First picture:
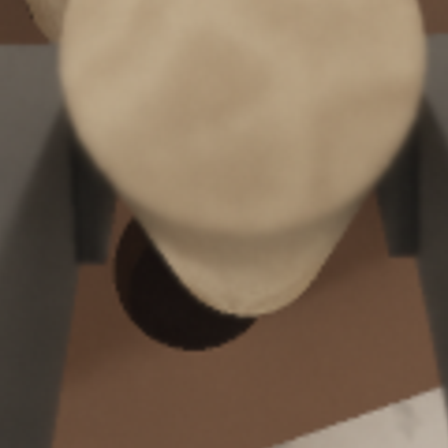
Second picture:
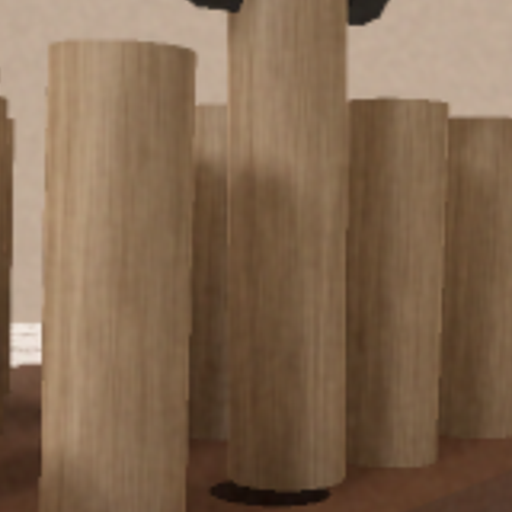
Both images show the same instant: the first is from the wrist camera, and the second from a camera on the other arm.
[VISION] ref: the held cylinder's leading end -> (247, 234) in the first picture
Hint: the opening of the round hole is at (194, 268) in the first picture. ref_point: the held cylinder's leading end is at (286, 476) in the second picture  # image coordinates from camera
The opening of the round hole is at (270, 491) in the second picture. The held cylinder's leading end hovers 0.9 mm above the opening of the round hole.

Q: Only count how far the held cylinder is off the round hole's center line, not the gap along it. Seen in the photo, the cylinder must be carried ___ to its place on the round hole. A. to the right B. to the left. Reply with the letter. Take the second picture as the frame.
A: B
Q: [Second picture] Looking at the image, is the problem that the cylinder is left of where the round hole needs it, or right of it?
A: It's right of it.
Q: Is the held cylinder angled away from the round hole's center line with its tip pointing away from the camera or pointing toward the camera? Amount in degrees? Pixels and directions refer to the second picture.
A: Away, 1.4°
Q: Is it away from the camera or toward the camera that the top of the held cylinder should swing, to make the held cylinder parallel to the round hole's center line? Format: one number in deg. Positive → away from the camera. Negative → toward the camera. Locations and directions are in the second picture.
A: 1.4
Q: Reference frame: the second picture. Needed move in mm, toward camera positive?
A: 5.7 mm
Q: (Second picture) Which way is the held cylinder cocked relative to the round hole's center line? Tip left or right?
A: Right
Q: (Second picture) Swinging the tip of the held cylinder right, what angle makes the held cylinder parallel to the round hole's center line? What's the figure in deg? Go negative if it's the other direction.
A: -1.5
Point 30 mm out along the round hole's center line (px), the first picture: (195, 244)
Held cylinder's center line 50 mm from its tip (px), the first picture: (245, 176)
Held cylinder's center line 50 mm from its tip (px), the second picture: (287, 100)
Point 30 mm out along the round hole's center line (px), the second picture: (276, 260)
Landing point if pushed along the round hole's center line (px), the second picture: (286, 482)
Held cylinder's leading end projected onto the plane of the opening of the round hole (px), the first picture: (246, 235)
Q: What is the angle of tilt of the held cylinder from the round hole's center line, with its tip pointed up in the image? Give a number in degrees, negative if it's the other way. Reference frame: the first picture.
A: 0.2
